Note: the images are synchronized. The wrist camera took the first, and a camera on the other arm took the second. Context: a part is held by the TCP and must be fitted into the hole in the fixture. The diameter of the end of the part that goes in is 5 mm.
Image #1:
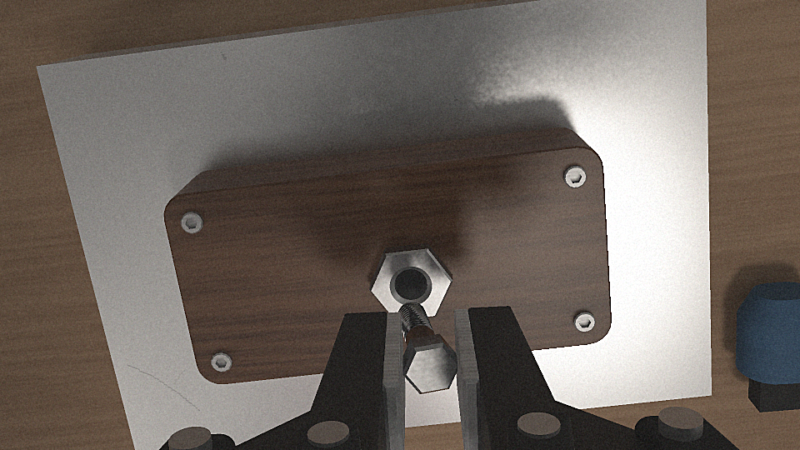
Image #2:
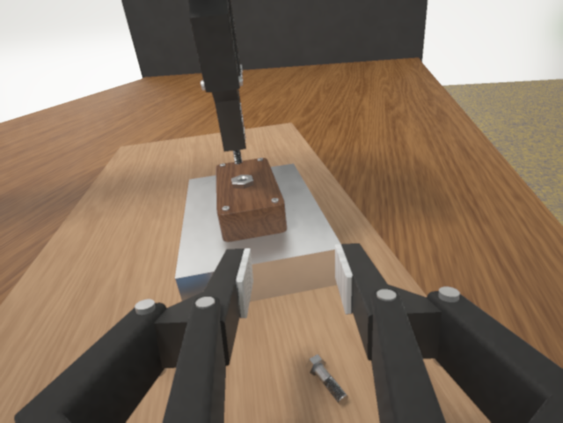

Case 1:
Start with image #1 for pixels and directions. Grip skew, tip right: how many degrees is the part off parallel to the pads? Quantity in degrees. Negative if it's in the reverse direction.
-8
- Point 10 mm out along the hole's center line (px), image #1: x=410, y=307
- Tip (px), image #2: x=238, y=162
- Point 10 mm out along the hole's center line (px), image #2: x=240, y=164
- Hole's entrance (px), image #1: x=410, y=286
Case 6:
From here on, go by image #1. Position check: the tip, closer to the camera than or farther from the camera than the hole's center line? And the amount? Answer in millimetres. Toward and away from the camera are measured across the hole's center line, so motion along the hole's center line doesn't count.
Farther, 0.6 mm
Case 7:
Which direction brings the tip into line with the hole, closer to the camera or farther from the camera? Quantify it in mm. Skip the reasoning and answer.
Closer, 0.6 mm
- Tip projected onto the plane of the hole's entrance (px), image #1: x=411, y=289
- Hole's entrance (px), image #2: x=242, y=179
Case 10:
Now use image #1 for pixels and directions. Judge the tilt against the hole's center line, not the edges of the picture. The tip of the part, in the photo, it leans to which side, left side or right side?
left
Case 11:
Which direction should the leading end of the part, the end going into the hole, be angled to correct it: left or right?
right
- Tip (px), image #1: x=411, y=314
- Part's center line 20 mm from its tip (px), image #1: x=430, y=365
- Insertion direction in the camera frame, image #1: [0.01, -0.30, 0.95]
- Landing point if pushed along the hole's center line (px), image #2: x=241, y=179
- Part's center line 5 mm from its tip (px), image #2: x=237, y=155
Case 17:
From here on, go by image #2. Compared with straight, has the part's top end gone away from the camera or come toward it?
Toward
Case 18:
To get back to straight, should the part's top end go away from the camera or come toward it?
Away
